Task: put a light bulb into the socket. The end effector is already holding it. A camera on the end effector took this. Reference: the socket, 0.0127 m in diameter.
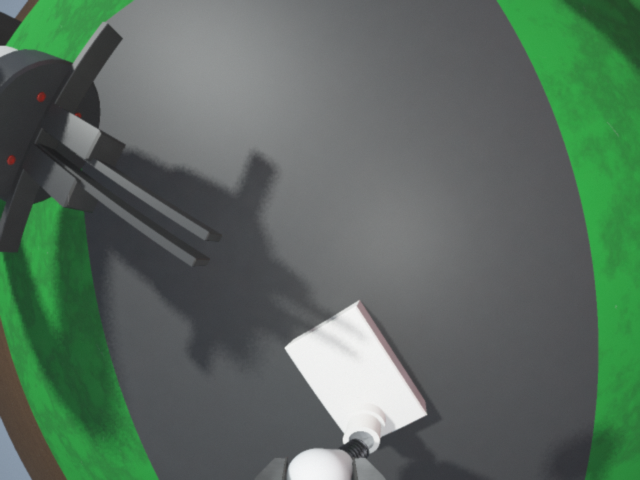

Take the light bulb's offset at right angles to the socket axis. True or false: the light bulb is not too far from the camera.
True
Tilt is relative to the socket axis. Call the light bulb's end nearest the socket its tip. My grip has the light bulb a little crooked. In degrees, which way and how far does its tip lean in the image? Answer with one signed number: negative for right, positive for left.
-29°
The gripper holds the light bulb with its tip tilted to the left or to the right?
The tip is tilted to the right.
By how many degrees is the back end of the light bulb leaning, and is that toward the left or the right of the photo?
29°, toward the left.
